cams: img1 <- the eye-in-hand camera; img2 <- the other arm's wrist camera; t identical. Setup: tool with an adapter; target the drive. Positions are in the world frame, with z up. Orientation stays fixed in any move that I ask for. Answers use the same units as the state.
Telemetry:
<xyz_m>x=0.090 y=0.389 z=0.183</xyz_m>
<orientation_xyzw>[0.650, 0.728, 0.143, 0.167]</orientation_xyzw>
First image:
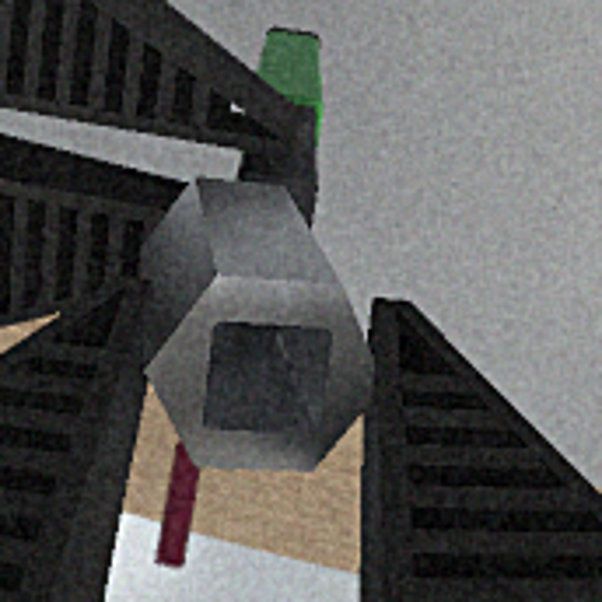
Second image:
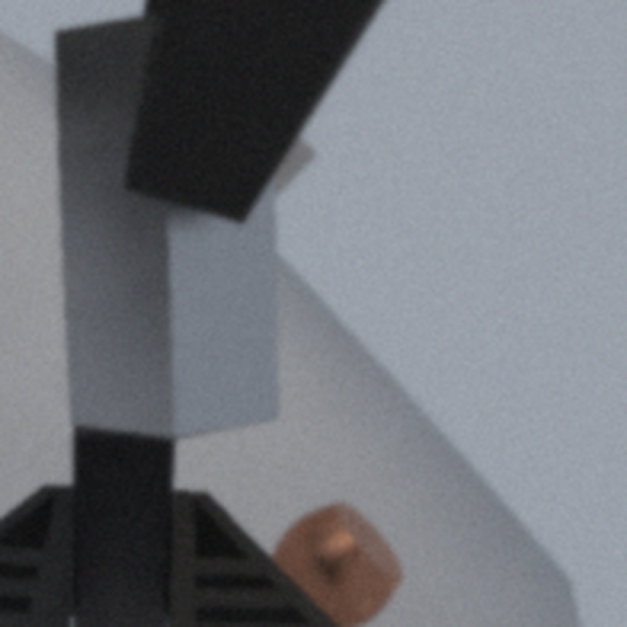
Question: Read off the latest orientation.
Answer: [0.650, 0.728, 0.143, 0.167]
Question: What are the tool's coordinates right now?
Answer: x=0.090 y=0.389 z=0.183
